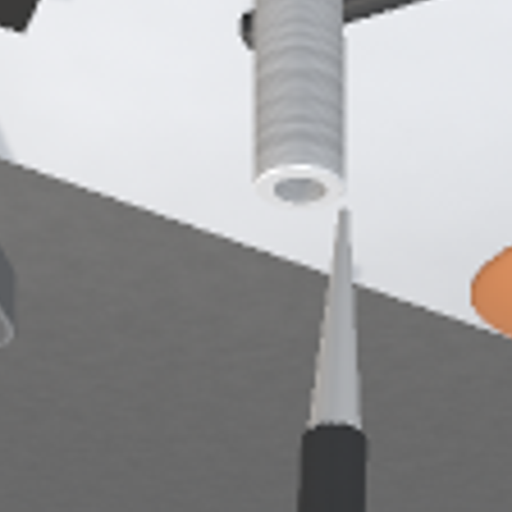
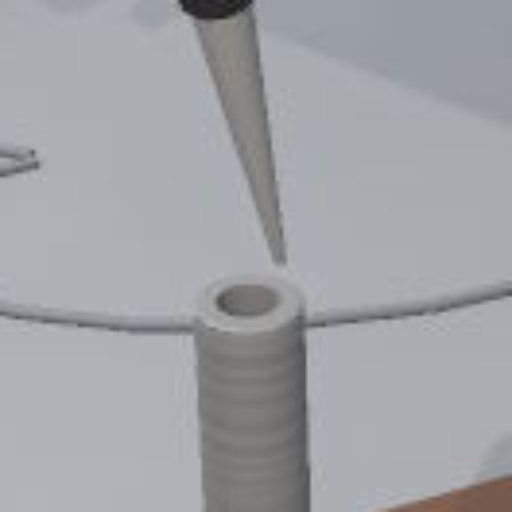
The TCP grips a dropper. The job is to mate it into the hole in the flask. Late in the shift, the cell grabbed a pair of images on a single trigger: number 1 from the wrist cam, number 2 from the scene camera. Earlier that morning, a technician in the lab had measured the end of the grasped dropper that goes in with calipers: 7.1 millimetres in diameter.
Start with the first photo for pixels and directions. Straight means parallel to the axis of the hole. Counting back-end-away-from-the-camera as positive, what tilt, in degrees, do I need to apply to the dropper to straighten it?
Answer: 9 degrees

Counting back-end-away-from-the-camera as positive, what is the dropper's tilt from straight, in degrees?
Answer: -9 degrees

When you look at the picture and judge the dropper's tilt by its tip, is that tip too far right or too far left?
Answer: The tip is too far right.

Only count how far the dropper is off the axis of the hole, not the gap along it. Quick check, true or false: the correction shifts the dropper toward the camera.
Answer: True

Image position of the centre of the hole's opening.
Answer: (300,190)

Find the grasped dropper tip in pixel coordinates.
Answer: (344,211)

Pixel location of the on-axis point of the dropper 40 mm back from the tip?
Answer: (332,473)

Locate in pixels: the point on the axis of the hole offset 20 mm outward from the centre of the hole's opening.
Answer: (300,328)

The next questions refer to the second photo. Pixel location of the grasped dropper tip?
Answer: (280,262)

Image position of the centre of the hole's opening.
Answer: (248,300)

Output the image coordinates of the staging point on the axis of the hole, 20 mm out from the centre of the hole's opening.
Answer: (242,148)

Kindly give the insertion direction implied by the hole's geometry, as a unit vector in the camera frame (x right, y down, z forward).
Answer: [0.03, 0.89, 0.45]

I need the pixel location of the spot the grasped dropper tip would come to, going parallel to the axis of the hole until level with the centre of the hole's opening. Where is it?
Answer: (281,275)

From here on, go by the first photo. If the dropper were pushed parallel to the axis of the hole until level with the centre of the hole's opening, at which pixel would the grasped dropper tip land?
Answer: (343,198)

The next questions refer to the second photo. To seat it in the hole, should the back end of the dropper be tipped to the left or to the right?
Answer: right

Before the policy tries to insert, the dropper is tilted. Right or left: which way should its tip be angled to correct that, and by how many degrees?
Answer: Left, 9 degrees

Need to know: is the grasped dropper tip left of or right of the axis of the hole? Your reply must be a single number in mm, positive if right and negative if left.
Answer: 4
